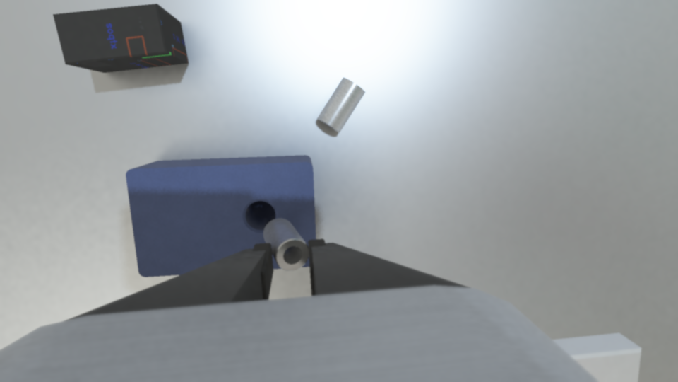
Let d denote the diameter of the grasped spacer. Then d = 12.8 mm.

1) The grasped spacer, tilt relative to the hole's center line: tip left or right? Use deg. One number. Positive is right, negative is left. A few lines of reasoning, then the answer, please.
Tip at (278, 232)
20 mm back along its center line: (291, 252)
If it were straight, that would be at (275, 248)
The difference has a component of 15.9 px right
At about 2.73 px/mm, that's 15.9 / 2.73 = 5.8 mm
Its tail end leans asin(5.8 / 20) = 17° that way, so its tip points left
=> -17

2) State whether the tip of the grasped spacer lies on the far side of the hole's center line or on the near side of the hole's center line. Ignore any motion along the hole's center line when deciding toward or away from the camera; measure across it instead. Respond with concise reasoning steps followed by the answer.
Tip at (278, 232), hole at (260, 216)
Gap along the axis ≈ 7.8 mm
Pushed straight in, it lands at (279, 227)
Its miss has a component of 6.0 px to the far side
Scale that way ≈ 2.25 px/mm
Offset = 6.0 / 2.25 = 2.7 mm
=> far side

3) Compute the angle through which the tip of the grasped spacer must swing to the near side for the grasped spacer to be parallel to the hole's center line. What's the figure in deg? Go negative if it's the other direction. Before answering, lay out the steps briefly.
Tip at (278, 232)
20 mm back along its center line: (291, 252)
If it were straight, that would be at (275, 248)
The difference has a component of 0.5 px to the far side
At about 2.62 px/mm, that's 0.5 / 2.62 = 0.2 mm
Its tail end leans asin(0.2 / 20) = 1° that way, so its tip points to the near side
=> -1
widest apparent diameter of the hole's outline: 31 px
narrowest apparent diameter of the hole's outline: 29 px
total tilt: 17 degrees
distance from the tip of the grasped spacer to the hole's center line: 9.6 mm
